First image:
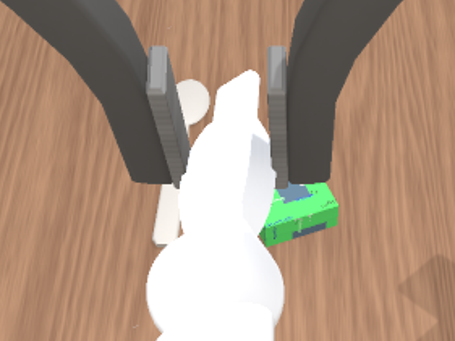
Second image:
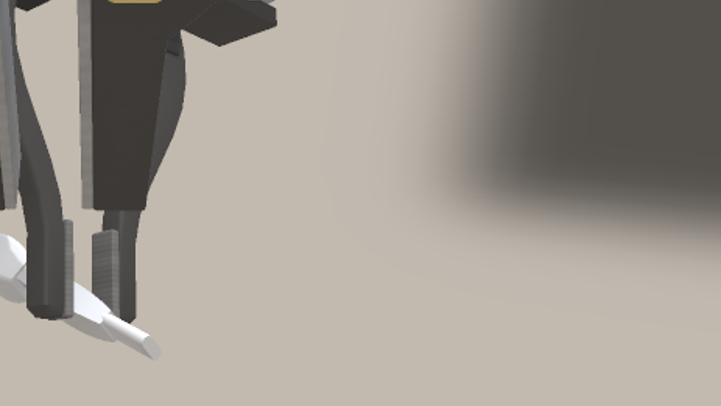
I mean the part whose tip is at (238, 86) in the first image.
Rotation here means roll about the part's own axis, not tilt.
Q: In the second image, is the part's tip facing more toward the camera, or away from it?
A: Toward

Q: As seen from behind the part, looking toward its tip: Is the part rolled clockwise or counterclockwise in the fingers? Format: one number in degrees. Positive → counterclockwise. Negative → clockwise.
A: 30

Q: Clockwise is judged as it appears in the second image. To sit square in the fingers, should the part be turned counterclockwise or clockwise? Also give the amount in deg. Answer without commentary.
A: Counterclockwise, 30 deg

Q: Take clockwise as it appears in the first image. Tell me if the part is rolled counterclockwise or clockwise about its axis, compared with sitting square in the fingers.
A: Counterclockwise

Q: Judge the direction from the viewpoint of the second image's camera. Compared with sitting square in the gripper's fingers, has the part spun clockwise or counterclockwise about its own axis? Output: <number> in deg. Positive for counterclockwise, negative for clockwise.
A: -30
